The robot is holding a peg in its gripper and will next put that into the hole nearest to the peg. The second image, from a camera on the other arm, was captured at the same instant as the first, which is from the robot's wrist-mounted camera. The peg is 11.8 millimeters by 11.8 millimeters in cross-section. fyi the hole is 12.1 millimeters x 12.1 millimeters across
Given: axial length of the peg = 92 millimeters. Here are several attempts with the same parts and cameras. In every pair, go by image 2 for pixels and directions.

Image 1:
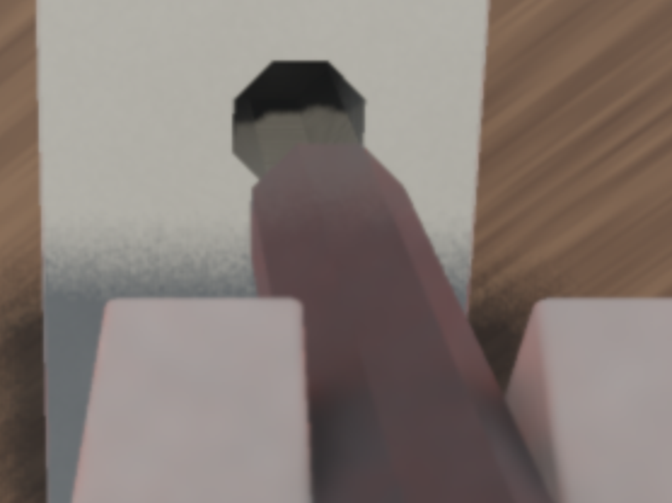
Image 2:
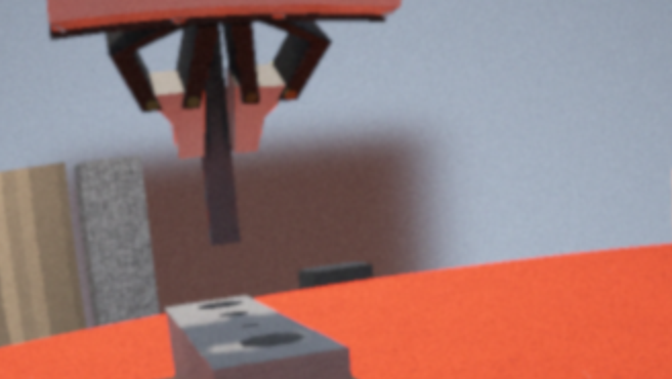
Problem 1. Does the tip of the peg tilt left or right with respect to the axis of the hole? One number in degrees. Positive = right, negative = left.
0
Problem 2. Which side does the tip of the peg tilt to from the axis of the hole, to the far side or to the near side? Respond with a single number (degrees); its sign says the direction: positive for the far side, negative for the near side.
0
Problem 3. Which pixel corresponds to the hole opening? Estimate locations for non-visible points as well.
(233, 313)
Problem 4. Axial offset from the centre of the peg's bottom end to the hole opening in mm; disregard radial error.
29.3 mm

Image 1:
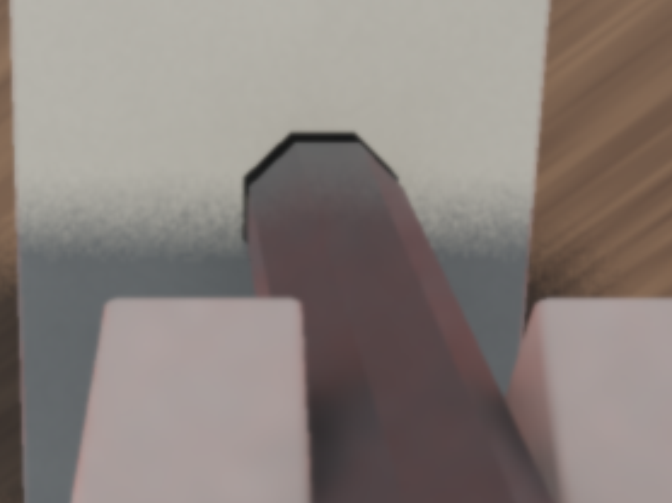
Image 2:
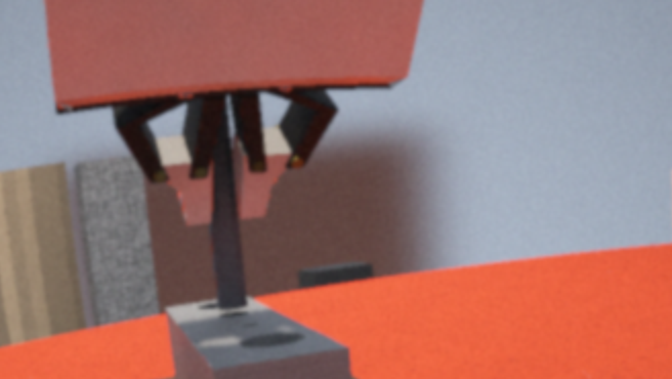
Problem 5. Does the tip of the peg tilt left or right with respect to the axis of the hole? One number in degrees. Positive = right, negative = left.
0
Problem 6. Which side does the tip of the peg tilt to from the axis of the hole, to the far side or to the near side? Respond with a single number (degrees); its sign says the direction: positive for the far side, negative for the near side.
0
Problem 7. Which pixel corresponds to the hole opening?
(233, 313)
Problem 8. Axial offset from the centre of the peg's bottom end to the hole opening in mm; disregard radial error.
2.7 mm

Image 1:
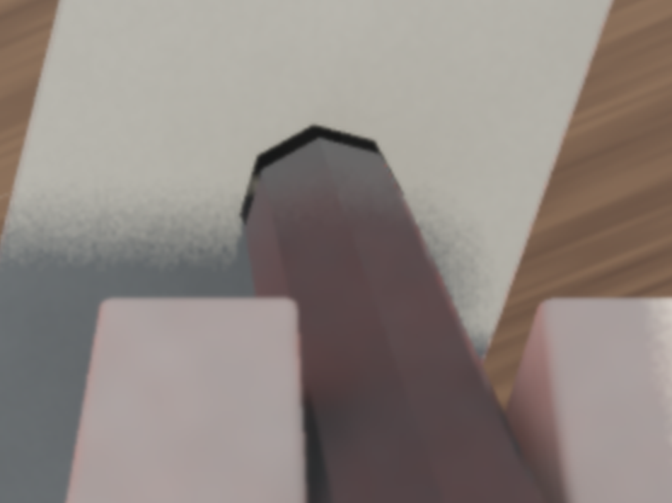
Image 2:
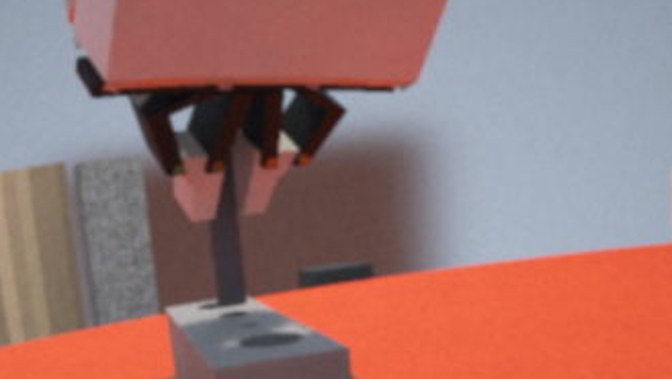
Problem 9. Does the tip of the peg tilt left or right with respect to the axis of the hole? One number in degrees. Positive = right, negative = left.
0
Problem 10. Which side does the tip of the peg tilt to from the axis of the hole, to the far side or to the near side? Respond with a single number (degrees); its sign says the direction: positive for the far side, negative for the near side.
0
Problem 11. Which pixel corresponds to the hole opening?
(233, 313)
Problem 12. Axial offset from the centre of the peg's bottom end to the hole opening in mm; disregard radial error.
4.1 mm

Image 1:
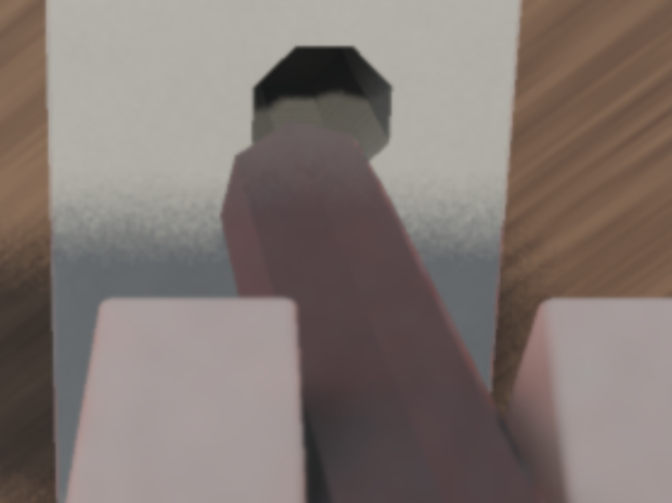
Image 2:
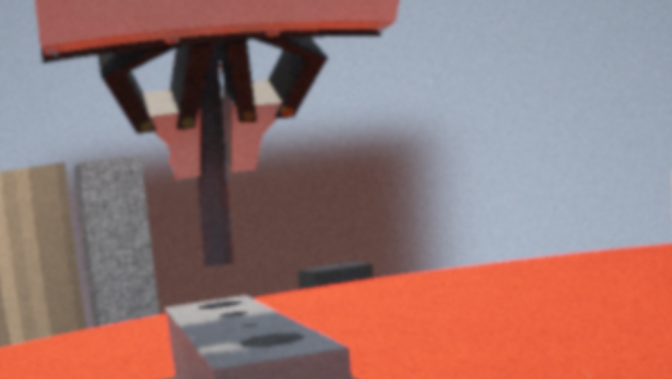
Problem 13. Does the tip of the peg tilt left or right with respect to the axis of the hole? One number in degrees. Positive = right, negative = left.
-1
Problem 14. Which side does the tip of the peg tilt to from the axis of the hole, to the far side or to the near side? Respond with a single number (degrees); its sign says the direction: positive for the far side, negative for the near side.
1
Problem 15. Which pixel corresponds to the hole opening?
(233, 313)
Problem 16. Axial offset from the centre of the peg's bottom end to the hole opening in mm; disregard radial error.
21.4 mm
